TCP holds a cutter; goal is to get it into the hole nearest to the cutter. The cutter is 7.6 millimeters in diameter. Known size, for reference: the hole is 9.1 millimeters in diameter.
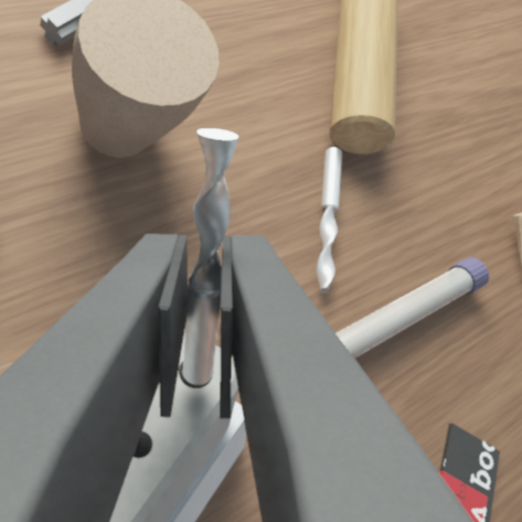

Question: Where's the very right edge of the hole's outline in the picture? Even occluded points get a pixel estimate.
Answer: [213, 373]

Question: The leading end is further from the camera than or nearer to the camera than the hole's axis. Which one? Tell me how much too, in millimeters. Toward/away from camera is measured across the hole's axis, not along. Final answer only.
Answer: 3.1 mm nearer

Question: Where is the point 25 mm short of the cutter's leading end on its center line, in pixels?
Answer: [203, 303]

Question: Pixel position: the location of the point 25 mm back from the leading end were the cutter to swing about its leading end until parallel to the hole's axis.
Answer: [202, 328]

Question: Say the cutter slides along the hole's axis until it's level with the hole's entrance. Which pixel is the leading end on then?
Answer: [196, 383]

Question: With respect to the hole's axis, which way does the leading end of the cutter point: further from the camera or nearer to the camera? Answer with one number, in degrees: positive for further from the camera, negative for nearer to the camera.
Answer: -15

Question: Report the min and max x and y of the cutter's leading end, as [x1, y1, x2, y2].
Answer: [185, 364, 209, 384]

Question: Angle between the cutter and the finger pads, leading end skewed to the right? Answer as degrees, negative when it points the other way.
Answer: -4

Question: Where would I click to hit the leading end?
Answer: [197, 373]

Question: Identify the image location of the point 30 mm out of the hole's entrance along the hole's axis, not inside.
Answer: [201, 317]

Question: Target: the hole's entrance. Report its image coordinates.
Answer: [196, 371]
